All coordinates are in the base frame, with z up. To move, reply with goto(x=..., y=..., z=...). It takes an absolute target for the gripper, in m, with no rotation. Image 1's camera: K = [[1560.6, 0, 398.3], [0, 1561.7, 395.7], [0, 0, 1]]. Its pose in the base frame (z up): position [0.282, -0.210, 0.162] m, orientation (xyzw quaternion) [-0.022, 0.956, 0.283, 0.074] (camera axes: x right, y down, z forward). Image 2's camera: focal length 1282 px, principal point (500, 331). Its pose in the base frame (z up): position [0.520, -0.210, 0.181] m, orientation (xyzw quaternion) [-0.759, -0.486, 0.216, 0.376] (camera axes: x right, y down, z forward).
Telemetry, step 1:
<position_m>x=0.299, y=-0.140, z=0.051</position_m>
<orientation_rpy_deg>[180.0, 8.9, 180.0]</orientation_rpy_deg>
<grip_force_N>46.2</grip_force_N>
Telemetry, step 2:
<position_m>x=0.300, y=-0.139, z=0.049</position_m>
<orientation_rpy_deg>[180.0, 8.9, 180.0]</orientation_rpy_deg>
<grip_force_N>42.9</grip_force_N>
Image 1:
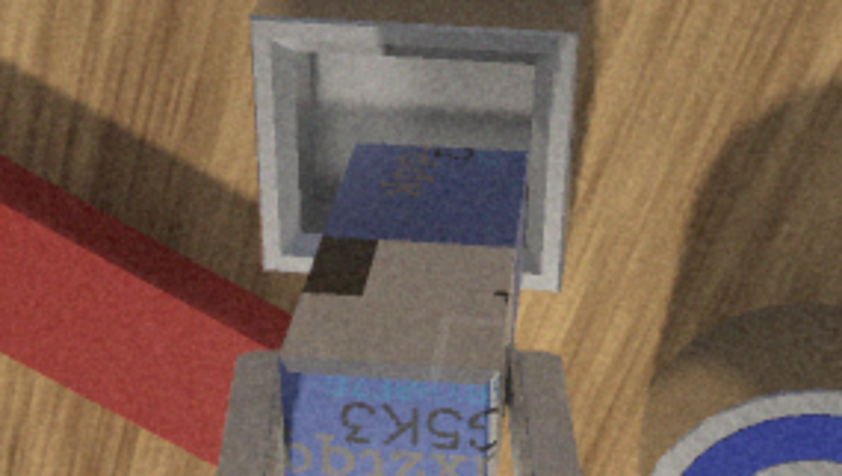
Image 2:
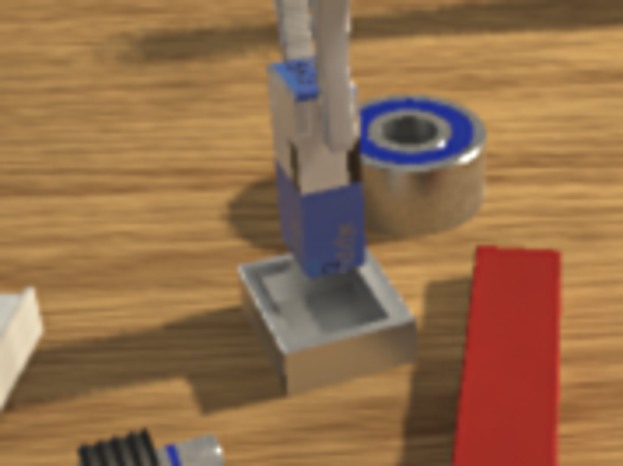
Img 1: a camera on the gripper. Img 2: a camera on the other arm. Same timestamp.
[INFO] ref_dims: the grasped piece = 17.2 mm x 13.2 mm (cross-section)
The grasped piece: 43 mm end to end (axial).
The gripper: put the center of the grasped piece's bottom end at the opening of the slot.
goto(x=0.304, y=-0.141, z=0.043)
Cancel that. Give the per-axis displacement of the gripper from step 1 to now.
x=0.001, y=0.001, z=-0.002
